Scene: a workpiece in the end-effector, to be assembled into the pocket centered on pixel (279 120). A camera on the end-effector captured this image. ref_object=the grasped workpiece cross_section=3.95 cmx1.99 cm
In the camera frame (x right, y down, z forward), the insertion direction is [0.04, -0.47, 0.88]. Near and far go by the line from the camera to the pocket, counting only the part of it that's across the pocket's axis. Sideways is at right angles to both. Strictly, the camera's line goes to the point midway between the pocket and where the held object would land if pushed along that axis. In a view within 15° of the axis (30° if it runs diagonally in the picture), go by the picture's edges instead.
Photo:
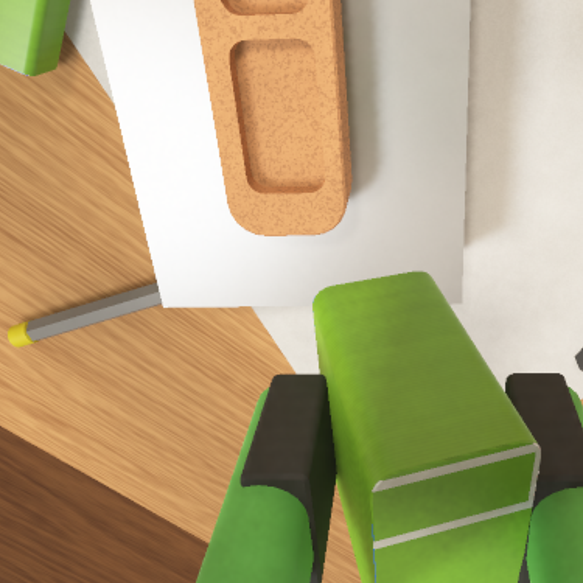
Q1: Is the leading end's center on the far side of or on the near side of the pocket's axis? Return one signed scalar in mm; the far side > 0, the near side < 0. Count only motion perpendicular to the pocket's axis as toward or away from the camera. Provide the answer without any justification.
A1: +10.0

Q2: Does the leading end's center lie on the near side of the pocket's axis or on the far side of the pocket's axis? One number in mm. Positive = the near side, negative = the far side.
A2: -10.0

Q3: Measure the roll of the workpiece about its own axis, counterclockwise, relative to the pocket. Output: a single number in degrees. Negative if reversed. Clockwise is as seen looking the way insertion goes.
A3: 0.0

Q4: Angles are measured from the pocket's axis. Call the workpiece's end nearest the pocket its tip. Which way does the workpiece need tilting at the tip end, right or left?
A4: Right

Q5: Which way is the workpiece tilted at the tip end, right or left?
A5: Left

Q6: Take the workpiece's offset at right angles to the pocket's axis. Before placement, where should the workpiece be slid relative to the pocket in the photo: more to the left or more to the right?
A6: It should be slid more to the left.

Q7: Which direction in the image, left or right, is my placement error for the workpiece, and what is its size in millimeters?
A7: Right, 37.4 mm
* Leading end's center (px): (377, 373)
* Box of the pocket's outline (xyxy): [226, 37, 326, 194]
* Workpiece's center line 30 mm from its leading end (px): (436, 522)
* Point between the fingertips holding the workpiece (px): (417, 426)
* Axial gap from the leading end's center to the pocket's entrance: 84.0 mm
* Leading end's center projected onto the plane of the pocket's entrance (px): (391, 198)
